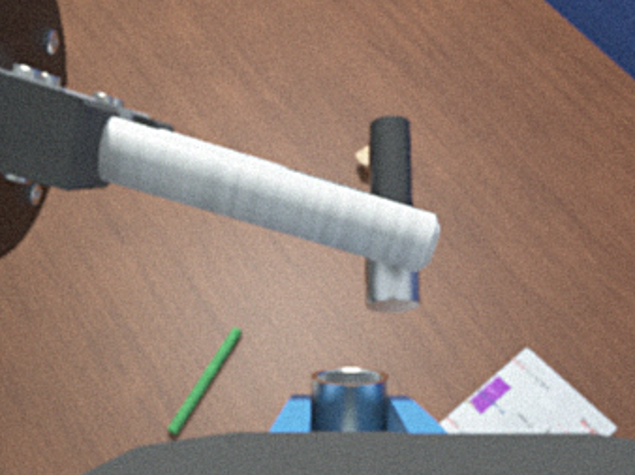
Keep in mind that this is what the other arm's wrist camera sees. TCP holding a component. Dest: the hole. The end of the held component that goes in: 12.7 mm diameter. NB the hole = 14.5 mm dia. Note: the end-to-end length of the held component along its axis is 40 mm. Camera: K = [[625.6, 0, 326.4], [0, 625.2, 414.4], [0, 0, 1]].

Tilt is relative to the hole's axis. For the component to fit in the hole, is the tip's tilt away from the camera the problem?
No

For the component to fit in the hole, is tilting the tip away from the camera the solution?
Yes

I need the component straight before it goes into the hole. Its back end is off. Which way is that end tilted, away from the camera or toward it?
Away from the camera.

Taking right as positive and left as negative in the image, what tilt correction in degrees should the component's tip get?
-3°

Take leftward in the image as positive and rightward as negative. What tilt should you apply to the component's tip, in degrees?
3°

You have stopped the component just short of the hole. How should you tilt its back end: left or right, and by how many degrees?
Right, 3°

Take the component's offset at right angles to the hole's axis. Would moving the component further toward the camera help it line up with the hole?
Yes

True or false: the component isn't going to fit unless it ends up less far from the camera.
True

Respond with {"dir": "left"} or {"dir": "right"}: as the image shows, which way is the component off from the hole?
{"dir": "right"}

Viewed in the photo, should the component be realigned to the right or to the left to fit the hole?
Left

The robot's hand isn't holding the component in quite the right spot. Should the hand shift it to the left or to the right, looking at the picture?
It should shift it to the left.
